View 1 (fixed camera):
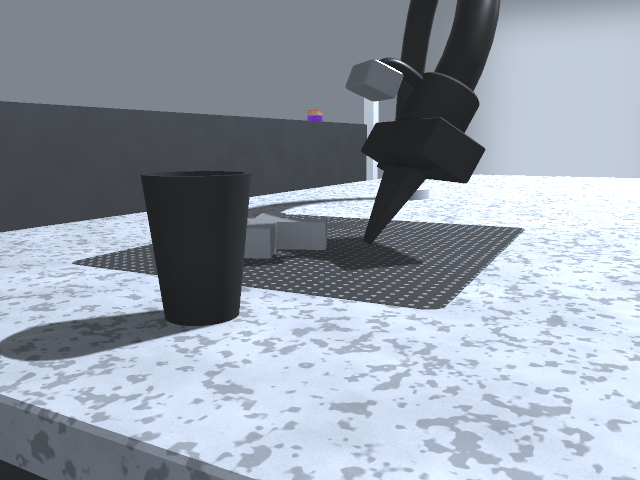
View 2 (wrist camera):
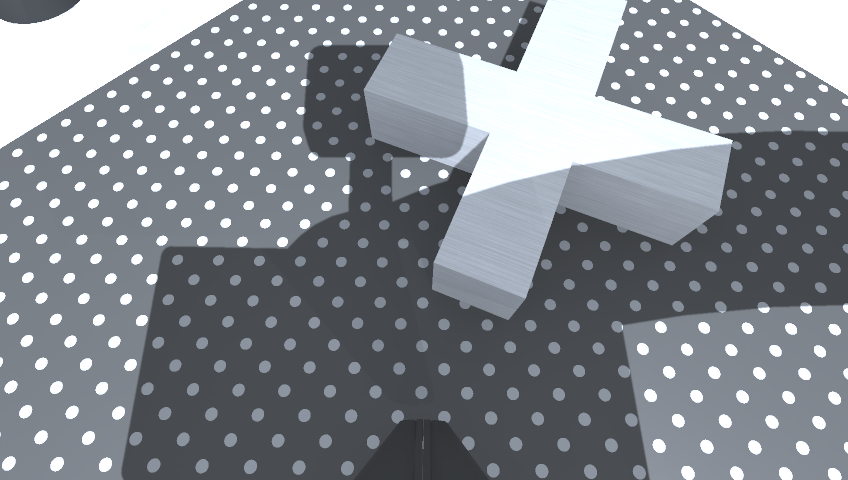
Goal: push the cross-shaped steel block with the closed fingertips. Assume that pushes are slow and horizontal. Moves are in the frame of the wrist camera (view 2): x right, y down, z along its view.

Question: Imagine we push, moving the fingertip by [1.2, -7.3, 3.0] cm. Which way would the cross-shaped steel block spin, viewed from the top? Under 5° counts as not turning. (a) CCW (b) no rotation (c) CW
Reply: c

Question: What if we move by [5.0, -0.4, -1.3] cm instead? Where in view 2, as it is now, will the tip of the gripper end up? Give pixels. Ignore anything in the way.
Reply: [622, 430]

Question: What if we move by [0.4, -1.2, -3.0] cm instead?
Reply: [439, 427]
